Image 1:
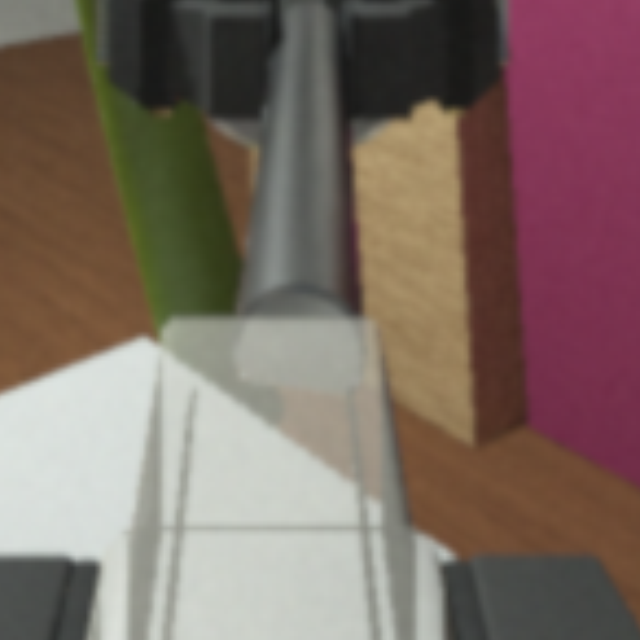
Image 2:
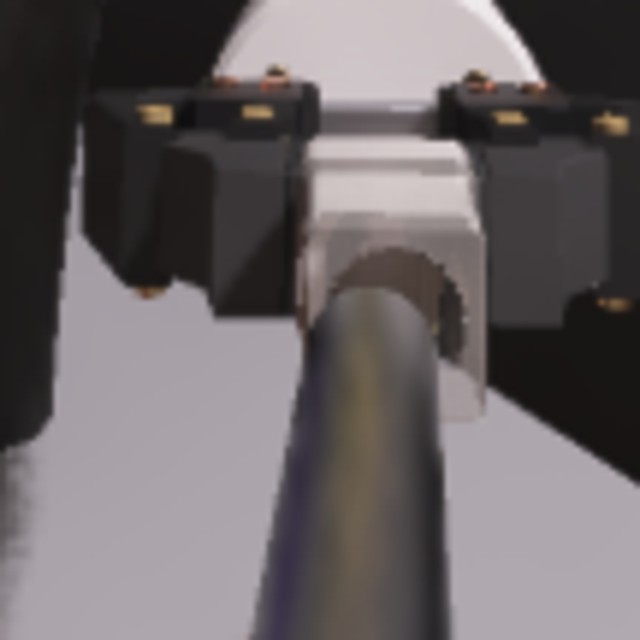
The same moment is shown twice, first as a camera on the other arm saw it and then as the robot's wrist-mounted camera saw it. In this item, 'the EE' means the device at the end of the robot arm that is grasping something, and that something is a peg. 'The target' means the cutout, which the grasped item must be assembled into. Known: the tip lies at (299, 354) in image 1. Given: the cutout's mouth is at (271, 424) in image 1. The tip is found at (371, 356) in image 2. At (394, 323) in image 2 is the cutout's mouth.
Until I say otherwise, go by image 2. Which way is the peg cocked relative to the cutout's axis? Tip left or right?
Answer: right

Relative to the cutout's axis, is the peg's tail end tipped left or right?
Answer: left

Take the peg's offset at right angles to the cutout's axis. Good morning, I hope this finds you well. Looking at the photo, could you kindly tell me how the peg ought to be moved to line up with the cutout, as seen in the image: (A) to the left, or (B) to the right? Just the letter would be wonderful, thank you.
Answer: B

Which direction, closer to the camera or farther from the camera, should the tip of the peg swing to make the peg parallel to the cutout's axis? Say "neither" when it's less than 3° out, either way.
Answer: neither

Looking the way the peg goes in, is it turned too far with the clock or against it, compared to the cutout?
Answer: Against it

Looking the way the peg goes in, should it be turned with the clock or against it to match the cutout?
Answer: With it
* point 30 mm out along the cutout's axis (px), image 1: (271, 248)
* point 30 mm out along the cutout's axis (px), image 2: (407, 438)
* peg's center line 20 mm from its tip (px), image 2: (365, 438)
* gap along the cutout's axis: 10.0 mm
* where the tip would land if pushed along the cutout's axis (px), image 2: (369, 322)
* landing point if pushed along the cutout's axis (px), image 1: (302, 424)

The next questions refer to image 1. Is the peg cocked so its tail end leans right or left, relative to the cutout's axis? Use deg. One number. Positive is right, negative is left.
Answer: 3
